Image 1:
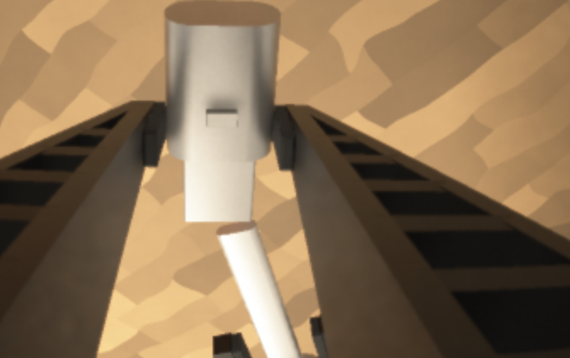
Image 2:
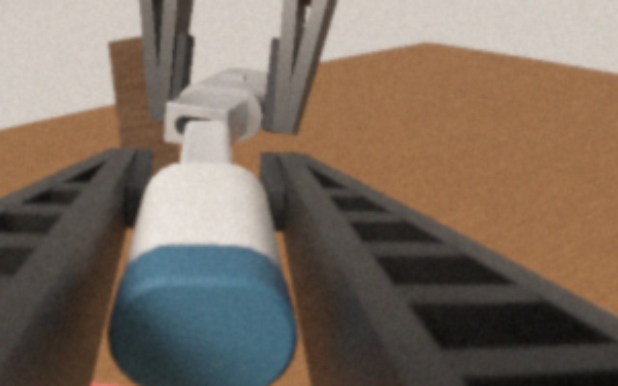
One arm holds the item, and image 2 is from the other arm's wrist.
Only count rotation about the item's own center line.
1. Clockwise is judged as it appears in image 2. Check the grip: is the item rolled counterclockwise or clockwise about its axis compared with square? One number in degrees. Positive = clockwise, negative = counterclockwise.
3
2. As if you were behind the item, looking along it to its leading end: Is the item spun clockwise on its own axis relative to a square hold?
No
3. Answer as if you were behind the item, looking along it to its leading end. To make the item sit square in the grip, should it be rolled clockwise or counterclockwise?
Clockwise
